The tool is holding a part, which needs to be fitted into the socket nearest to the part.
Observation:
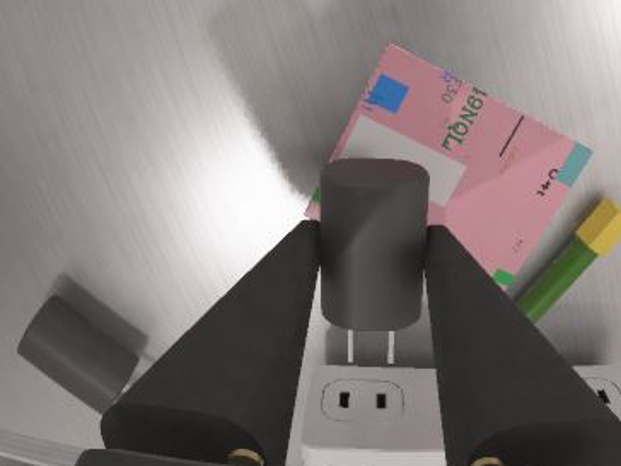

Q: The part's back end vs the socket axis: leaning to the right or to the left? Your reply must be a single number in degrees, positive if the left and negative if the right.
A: 1
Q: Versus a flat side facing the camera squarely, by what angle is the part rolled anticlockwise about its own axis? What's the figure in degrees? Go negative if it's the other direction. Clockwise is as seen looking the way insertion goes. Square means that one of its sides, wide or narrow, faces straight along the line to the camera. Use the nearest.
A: 0
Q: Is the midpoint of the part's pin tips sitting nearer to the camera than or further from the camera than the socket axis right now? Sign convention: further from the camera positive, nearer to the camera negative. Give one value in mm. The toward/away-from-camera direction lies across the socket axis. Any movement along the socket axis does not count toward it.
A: -2
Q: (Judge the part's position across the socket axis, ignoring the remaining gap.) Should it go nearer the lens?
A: No
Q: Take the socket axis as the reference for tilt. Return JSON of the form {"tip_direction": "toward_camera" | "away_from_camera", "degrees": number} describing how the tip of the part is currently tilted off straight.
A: {"tip_direction": "toward_camera", "degrees": 3}
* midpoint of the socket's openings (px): [362, 400]
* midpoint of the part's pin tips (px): [370, 357]
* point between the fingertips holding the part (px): [373, 240]
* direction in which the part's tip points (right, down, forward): [-0.05, 0.95, 0.29]
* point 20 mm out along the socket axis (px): [363, 355]
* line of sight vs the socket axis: 48 degrees
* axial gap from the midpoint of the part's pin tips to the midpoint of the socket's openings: 21 mm
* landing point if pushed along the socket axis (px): [369, 404]
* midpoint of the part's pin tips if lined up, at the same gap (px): [363, 353]
